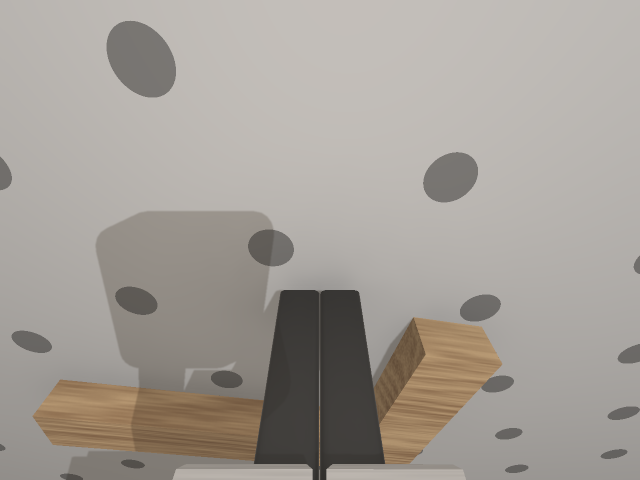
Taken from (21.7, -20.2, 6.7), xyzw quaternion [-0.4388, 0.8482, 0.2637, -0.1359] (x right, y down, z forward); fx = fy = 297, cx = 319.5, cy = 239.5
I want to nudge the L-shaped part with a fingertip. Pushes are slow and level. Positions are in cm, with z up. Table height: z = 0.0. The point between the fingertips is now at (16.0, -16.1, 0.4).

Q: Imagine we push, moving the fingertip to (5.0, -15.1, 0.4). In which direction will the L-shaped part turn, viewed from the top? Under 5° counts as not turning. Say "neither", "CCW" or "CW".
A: CW

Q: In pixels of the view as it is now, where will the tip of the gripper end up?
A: (432, 447)

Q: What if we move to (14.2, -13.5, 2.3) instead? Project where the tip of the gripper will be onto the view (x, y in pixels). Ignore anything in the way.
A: (286, 424)

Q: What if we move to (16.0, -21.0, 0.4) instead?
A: (480, 236)
